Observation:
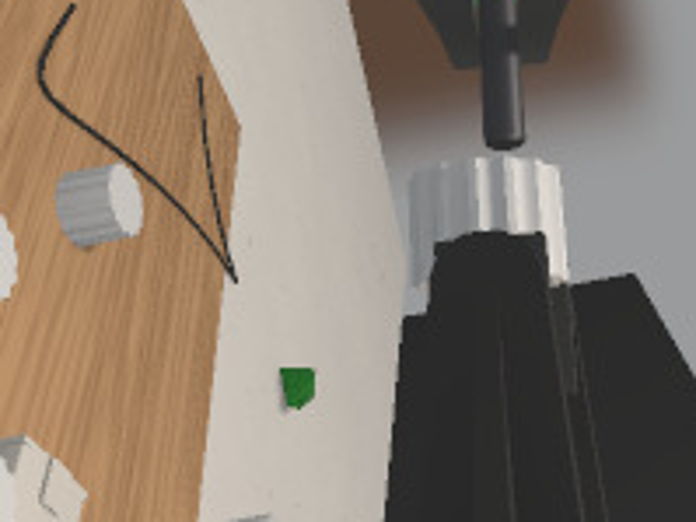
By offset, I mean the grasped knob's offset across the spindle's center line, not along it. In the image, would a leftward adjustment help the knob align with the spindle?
No
